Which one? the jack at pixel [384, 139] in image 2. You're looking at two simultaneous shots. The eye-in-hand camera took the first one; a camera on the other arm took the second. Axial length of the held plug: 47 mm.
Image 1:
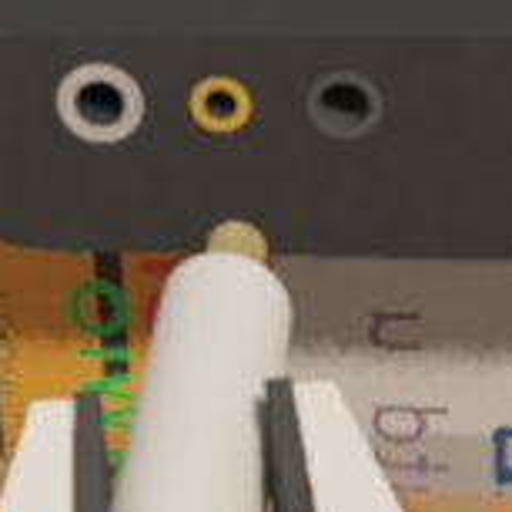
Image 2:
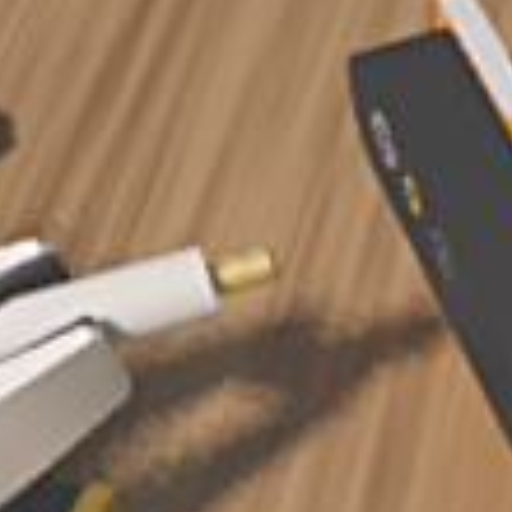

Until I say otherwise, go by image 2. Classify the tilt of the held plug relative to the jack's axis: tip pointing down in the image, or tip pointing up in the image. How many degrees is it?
2° down
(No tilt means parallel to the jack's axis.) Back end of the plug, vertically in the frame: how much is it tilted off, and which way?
2°, up
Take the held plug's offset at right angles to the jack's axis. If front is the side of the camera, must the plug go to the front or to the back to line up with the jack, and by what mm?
To the back, 10.0 mm.
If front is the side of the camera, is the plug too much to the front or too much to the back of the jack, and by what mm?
Too much to the front, 10.0 mm.
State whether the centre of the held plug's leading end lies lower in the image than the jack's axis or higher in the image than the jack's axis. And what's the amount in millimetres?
13.7 mm lower
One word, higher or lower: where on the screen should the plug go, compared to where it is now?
higher
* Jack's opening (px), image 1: (100, 103)
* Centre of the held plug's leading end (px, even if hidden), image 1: (238, 243)
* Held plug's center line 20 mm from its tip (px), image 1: (214, 373)
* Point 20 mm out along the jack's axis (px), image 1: (72, 198)
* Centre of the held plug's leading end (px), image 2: (274, 262)
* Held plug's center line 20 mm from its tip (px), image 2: (154, 297)
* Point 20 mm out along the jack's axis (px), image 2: (272, 174)
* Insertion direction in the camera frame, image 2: [0.92, -0.34, 0.22]
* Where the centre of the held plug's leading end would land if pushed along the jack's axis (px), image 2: (420, 214)
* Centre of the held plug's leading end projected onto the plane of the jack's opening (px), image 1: (252, 115)
